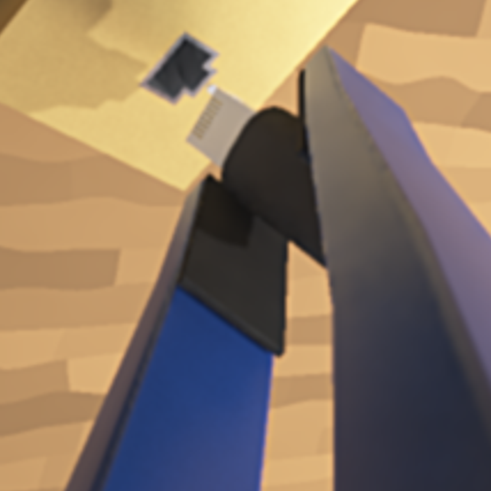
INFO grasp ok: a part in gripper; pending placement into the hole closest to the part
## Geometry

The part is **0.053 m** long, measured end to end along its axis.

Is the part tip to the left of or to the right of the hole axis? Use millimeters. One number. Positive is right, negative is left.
1.9

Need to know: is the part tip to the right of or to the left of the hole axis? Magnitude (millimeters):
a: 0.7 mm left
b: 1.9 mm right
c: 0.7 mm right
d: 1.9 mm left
b

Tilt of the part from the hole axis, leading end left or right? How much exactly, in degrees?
20° left

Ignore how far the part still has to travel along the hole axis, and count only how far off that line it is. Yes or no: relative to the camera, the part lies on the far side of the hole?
Yes

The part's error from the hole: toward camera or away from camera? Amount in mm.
Away from camera, 2.8 mm.

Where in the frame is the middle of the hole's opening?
(179,69)

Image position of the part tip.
(212,118)

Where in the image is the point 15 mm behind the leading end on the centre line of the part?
(259,152)

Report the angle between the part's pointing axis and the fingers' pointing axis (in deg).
39

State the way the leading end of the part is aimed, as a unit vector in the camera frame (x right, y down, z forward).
[-0.63, -0.37, 0.68]

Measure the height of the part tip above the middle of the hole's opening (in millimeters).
15.0

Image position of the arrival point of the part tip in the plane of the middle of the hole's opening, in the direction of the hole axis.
(193,76)

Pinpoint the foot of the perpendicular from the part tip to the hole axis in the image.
(197,111)

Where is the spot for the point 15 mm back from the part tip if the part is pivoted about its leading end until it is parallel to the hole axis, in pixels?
(233,167)

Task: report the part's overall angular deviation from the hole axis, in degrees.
20
